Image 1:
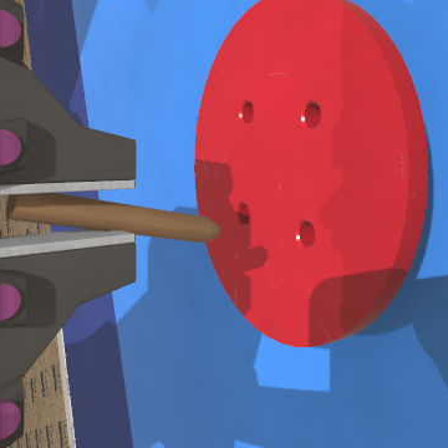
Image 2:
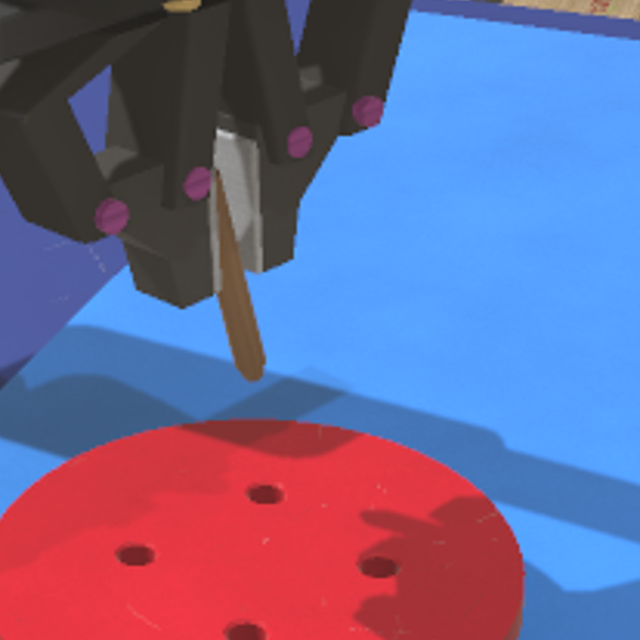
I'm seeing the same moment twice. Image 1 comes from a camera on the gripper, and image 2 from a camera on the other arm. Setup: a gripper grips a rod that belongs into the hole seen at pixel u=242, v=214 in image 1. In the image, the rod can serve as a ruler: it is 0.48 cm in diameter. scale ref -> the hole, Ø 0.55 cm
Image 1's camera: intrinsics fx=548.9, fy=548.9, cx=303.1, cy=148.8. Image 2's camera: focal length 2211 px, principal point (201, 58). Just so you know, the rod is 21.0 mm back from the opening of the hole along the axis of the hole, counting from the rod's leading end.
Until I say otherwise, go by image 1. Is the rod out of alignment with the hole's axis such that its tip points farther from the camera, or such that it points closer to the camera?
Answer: Farther
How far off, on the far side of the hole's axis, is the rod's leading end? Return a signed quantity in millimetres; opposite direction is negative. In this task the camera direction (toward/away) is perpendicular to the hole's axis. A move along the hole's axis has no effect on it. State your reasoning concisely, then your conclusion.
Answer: Image 1: tip at (215, 231), hole at (242, 214)
Image 2: tip at (254, 376), hole at (378, 564)
Let g be the gap along the axis, d the offset away from image 1's camera, and s the offset downward in image 1
s ≈ 3.0 mm
In image 1 it looks 5.1 mm out along the axis: 0.85 g + 0.52 d - 0.01 s = 5.1
In image 2 it looks -18.8 mm across the axis (right is positive): 0.84 d + 0.55 s = -18.8
Solving: g = 20.9 mm, d = -24.3 mm
=> -24.3
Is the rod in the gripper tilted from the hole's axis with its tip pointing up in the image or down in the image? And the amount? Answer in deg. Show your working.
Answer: Tip at (215, 231)
30 mm back along its center line: (48, 207)
If it were straight, that would be at (39, 250)
The difference has a component of 41.0 px up in the image
At about 6.72 px/mm, that's 41.0 / 6.72 = 6.1 mm
Its rear end leans asin(6.1 / 30) = 12° that way, so its tip points down in the image
=> Down, 12°
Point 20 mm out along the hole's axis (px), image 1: (164, 221)
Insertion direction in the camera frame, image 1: [0.79, 0.00, 0.62]
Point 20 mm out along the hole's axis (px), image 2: (381, 443)
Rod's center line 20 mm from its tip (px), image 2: (225, 264)
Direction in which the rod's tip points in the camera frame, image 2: [0.21, 0.87, 0.45]
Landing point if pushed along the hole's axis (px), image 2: (254, 499)
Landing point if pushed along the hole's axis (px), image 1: (304, 222)
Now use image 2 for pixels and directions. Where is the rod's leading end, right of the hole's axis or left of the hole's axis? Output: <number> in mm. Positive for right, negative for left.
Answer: -18.3
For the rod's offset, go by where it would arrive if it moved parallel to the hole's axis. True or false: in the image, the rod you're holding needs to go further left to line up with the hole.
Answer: False
